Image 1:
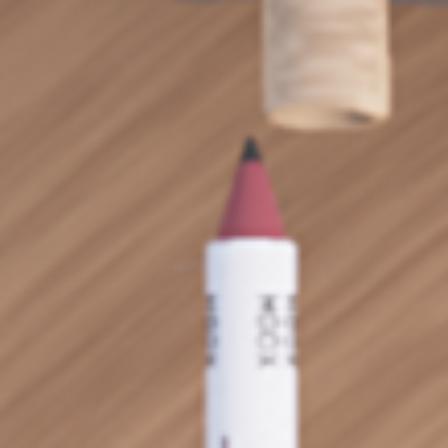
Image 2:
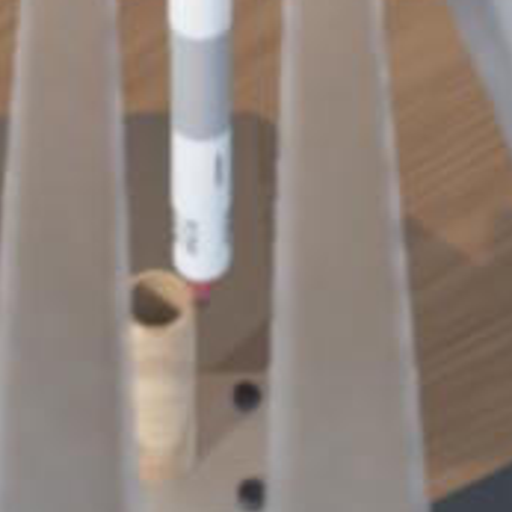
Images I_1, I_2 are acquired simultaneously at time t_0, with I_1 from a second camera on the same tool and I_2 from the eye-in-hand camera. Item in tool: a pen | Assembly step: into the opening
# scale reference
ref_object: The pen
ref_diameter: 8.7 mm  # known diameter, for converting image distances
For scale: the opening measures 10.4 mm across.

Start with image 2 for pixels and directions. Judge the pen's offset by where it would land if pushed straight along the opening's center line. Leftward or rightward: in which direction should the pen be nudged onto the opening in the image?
Leftward

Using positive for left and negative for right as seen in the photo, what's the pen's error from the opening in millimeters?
-8 mm

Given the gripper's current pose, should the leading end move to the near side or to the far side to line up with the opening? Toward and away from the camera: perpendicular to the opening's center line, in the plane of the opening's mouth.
Far side

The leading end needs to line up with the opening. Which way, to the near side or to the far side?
Far side
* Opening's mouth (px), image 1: [325, 118]
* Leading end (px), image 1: [250, 137]
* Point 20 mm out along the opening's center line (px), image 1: [325, 305]
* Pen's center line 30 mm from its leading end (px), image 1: [250, 429]
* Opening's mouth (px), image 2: [156, 300]
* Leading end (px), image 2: [202, 305]
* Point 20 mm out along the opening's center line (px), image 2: [153, 213]
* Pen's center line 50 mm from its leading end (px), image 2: [200, 68]
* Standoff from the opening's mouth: 0.3 cm
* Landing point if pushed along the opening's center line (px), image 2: [202, 317]
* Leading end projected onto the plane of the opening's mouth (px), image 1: [250, 111]
